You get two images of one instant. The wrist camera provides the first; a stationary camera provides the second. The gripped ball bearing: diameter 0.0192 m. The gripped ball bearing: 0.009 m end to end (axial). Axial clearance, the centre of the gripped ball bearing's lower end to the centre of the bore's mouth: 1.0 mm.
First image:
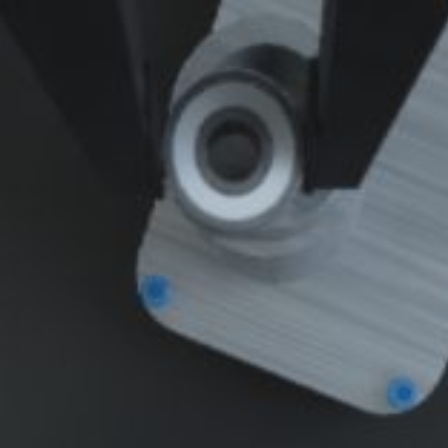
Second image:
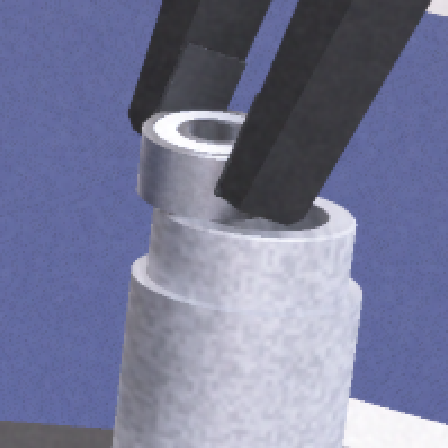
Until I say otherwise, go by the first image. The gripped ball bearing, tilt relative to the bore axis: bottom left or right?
Left
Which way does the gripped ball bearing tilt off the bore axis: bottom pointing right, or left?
Left
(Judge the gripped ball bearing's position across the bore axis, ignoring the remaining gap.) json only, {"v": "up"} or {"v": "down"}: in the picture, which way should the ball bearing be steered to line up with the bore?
{"v": "up"}
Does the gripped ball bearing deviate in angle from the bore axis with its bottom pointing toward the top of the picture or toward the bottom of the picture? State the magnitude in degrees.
Up, 3.0°
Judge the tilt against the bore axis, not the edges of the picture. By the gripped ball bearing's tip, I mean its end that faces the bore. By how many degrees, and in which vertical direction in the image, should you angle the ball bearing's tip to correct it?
3.0° down
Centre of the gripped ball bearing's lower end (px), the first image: (234, 163)
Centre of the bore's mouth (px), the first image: (264, 125)
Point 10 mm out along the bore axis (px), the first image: (260, 103)
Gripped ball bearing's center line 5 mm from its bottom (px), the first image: (233, 157)
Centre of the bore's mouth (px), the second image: (255, 209)
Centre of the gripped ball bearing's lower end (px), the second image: (208, 194)
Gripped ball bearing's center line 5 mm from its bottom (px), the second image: (212, 158)
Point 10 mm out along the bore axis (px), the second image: (264, 135)
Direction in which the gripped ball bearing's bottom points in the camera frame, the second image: [-0.07, 0.90, 0.43]
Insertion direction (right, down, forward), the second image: [-0.09, 0.93, 0.35]
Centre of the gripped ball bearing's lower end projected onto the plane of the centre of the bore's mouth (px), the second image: (207, 201)
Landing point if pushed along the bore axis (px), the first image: (234, 165)
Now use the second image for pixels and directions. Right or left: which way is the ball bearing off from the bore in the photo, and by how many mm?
Left, 6.3 mm
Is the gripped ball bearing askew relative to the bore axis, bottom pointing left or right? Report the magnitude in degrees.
Right, 0.5°
